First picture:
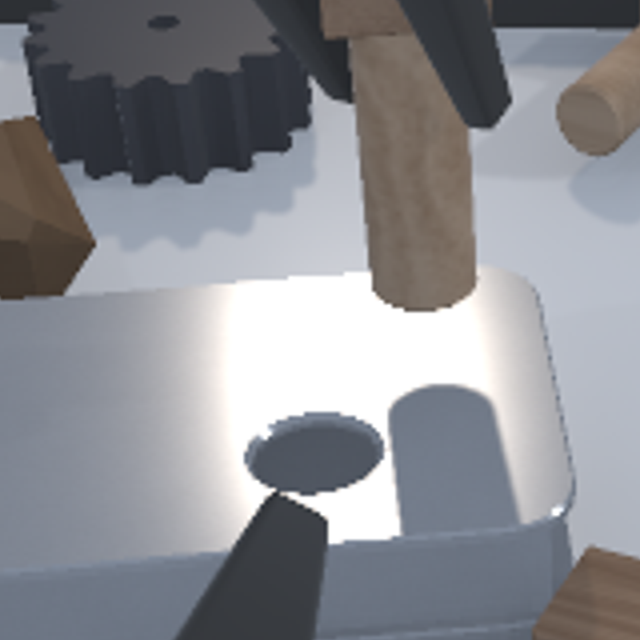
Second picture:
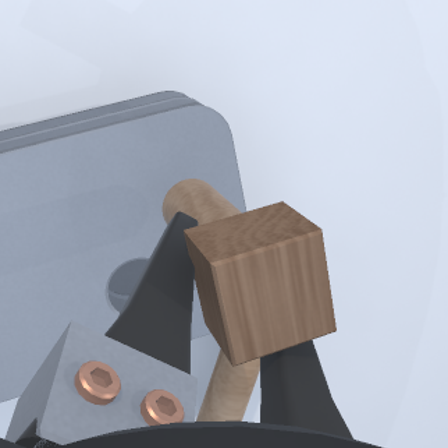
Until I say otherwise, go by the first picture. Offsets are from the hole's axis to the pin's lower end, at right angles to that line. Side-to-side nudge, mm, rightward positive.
-14.3 mm
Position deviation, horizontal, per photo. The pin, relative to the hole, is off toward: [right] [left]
Right
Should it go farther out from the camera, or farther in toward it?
Farther in toward the camera, 18.9 mm.
